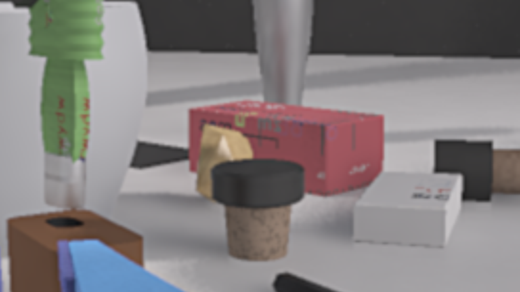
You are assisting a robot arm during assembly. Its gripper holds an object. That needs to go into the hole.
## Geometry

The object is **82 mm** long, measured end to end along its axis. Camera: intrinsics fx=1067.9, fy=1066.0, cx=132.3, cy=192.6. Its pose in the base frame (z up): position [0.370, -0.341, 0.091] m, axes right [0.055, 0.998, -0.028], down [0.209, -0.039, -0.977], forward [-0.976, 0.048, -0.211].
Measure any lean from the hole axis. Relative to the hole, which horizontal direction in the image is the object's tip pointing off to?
Left
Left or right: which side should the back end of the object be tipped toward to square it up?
Left
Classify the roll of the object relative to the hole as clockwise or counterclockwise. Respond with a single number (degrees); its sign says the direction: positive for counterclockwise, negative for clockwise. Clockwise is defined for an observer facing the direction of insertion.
14
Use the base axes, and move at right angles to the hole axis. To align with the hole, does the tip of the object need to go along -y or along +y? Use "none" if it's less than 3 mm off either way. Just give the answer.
none
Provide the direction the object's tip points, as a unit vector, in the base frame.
[0.02, -0.04, -1.00]
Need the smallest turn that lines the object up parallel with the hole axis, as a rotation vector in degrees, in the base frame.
[3, 1, 0]
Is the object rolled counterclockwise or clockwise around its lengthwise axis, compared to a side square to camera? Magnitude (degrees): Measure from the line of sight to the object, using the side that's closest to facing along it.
Counterclockwise, 36 deg
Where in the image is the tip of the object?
(64, 204)
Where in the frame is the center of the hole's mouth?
(64, 222)
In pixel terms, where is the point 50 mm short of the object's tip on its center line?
(65, 14)
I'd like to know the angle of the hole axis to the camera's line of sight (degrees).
76 deg
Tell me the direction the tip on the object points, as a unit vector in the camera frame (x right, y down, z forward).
[-0.02, 0.98, 0.19]
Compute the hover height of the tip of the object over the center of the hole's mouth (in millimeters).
4.9 mm
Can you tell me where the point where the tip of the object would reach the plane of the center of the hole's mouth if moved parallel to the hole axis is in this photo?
(65, 222)
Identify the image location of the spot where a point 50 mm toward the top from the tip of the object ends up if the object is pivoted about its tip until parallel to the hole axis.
(56, 15)
